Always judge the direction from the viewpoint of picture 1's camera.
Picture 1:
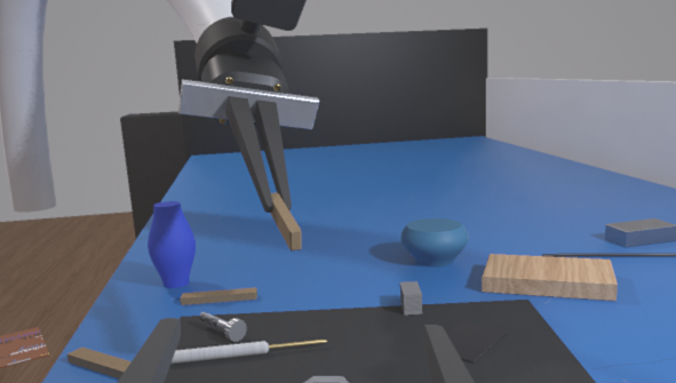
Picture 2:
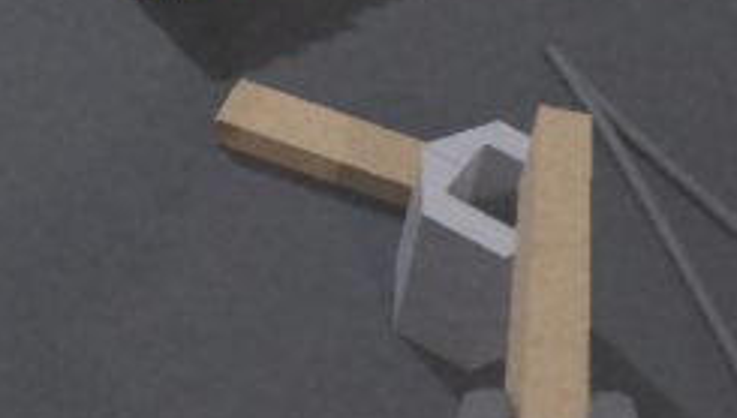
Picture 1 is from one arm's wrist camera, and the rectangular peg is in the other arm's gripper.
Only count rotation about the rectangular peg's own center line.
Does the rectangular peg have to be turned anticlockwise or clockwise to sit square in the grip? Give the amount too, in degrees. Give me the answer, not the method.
10.5° clockwise
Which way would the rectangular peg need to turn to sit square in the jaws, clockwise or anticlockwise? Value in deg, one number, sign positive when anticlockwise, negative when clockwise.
-10.5
